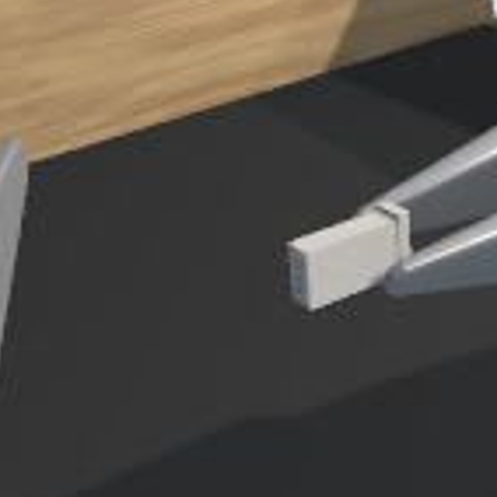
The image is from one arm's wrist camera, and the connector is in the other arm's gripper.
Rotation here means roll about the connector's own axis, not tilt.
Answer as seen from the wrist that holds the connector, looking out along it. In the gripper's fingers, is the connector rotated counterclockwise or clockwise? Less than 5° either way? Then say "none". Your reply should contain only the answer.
clockwise
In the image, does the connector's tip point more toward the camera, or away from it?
toward
